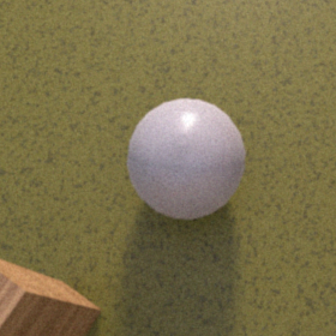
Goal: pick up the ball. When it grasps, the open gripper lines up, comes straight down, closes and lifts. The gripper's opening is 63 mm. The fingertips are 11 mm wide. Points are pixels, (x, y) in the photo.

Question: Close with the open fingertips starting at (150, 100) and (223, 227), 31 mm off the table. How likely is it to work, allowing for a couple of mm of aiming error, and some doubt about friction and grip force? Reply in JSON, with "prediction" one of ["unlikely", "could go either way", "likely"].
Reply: {"prediction": "likely"}
